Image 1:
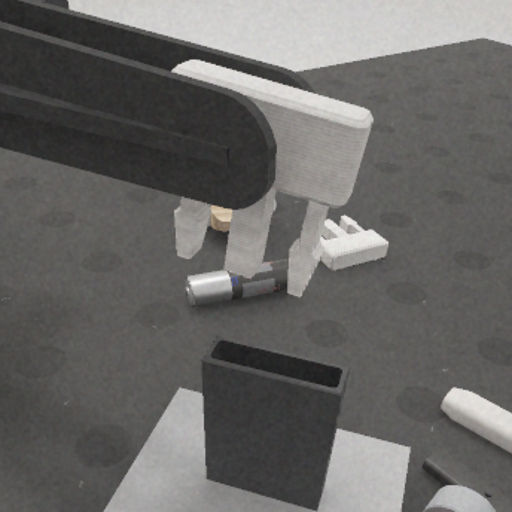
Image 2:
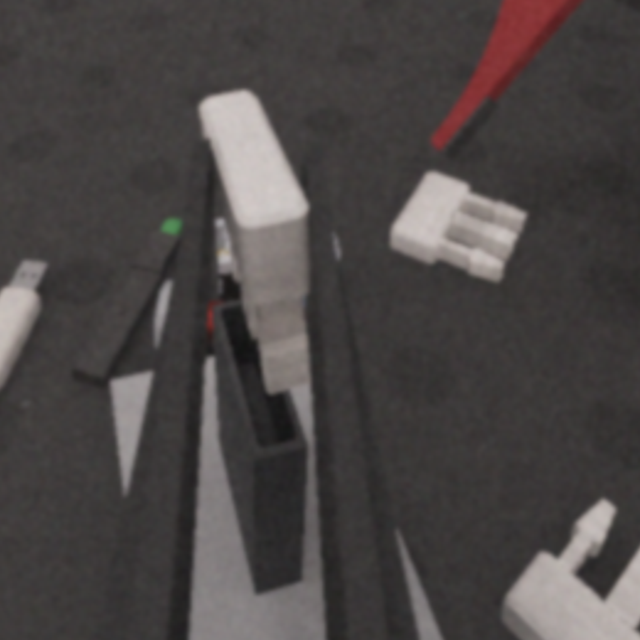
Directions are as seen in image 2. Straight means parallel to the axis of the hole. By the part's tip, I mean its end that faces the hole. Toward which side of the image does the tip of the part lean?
Right
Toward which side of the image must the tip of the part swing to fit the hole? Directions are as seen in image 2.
Left
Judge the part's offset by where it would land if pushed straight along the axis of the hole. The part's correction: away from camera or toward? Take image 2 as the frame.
Away from the camera.
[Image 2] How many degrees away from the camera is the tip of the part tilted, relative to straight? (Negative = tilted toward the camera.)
-5°
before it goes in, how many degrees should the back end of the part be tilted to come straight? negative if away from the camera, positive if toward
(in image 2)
+5°
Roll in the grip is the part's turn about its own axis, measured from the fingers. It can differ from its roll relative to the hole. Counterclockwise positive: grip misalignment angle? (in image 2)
+13°
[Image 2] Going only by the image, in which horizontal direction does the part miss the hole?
Rightward
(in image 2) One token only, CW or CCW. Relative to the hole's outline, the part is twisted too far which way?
CW
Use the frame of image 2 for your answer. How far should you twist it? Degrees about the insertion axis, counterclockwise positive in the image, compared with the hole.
+2
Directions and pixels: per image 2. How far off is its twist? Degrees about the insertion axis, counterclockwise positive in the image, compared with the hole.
-2
